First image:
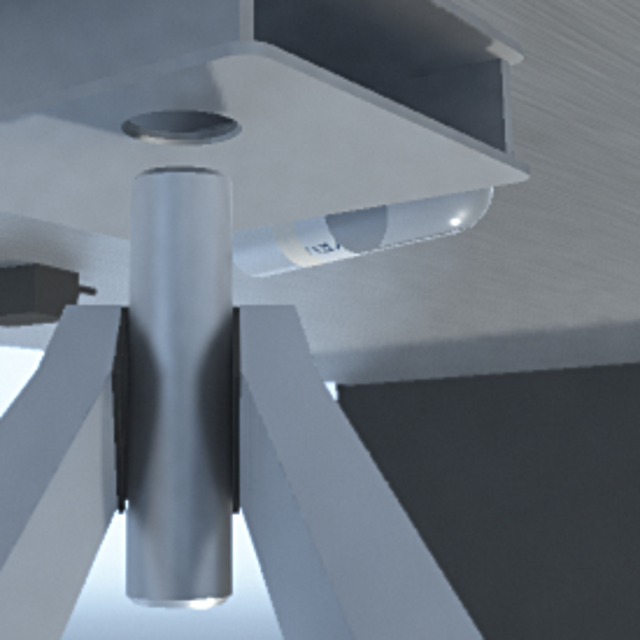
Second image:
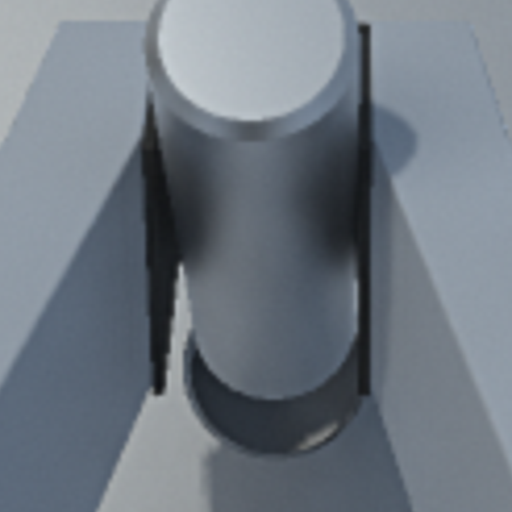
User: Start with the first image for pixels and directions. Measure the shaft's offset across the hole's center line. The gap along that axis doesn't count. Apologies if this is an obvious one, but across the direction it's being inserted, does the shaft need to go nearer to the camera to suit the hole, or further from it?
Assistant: nearer
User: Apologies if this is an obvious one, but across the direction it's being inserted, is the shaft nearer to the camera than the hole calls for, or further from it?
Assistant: further
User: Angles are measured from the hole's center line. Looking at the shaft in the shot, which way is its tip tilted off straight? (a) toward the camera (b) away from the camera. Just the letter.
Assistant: a
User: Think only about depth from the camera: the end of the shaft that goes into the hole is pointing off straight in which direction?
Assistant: Toward the camera
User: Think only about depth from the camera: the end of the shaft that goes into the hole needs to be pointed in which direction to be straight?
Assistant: Away from the camera
